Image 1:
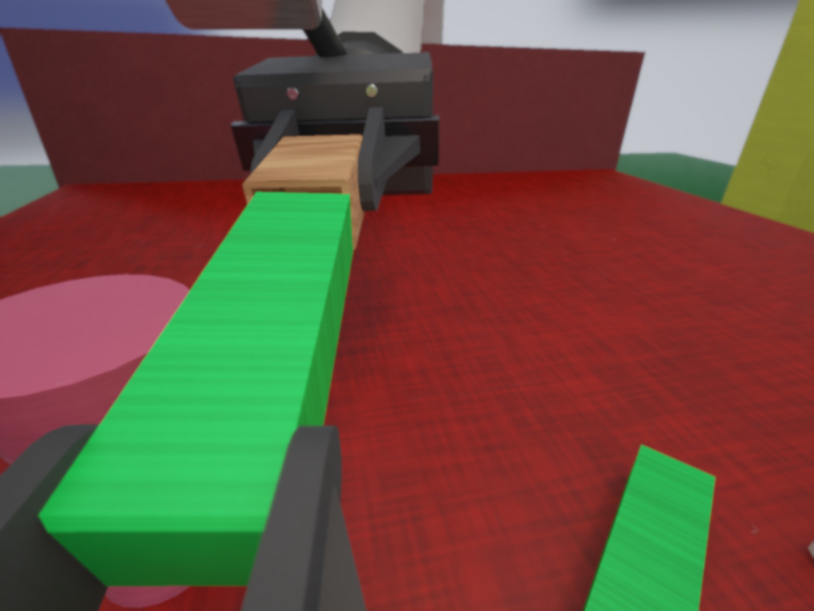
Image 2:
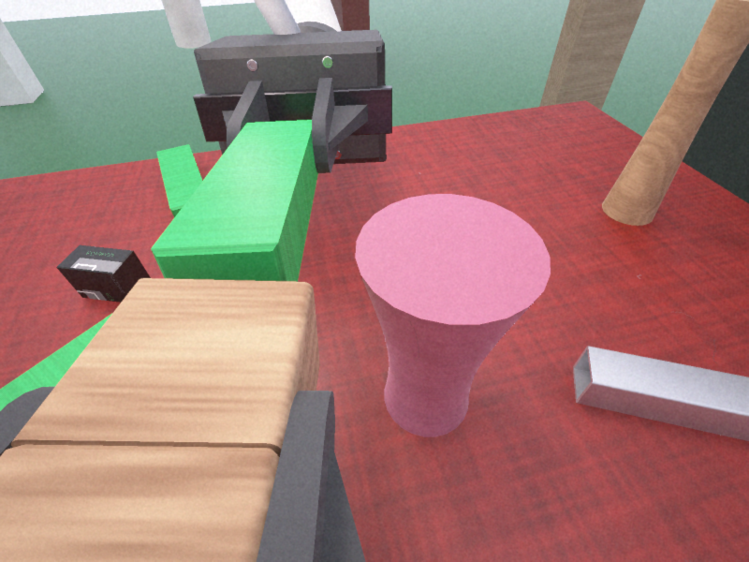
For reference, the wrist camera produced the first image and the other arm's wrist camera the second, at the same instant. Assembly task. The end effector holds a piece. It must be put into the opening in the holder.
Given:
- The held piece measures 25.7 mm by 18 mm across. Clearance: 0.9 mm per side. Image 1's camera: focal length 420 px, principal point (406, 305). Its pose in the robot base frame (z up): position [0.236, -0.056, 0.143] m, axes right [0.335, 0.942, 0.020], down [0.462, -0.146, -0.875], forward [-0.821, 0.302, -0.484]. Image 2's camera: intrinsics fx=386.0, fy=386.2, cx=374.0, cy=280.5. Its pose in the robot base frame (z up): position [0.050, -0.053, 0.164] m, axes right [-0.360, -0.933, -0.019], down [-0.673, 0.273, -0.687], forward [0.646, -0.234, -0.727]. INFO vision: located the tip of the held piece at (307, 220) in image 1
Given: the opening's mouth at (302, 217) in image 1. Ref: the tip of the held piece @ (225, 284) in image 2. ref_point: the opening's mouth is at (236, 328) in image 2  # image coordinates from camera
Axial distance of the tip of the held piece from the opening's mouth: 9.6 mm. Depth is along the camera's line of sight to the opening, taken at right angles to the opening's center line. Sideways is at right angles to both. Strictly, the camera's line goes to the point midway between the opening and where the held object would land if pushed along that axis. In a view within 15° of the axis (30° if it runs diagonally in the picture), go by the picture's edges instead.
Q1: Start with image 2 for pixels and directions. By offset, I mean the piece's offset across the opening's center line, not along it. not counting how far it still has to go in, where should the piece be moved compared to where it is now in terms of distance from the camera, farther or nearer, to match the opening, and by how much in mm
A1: farther, 1.0 mm

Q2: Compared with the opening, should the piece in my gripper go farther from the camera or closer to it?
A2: It should go farther from the camera.

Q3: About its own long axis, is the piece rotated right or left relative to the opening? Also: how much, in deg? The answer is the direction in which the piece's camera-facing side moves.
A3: Left, 4°

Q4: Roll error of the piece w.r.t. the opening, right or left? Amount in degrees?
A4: Left, 4°

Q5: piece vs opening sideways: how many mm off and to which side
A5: 5.6 mm, left

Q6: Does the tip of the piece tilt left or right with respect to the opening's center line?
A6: Right

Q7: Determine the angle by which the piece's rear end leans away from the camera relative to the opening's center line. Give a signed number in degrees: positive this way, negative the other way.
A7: 1
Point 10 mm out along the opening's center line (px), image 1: (294, 232)
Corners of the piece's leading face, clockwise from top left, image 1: (262, 194), (346, 196), (349, 245), (272, 243)
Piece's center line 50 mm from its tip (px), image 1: (264, 335)
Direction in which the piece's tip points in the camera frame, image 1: [-0.01, -0.61, 0.79]
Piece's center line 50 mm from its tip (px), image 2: (266, 186)
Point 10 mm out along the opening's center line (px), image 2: (249, 296)
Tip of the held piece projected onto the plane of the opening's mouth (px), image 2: (210, 315)
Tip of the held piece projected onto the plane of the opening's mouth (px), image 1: (314, 206)
